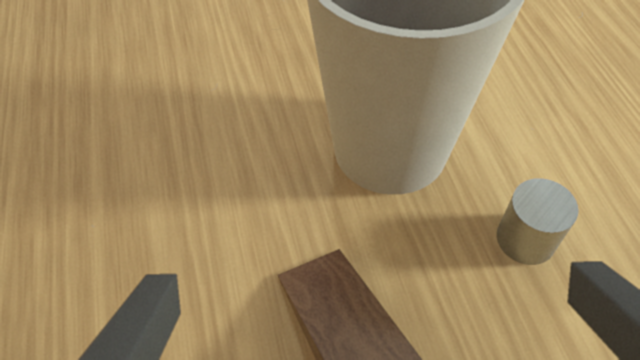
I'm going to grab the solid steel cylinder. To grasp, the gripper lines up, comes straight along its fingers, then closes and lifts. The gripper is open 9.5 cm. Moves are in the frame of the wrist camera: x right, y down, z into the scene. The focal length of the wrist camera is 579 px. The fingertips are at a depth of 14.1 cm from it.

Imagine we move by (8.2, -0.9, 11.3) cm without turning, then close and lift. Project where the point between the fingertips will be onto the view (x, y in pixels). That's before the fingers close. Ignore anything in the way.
(537, 219)

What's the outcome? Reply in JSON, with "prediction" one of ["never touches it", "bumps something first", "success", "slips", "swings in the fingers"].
{"prediction": "success"}

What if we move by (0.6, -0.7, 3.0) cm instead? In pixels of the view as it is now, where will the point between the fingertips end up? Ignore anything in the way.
(383, 245)

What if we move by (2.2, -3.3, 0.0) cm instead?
(463, 152)
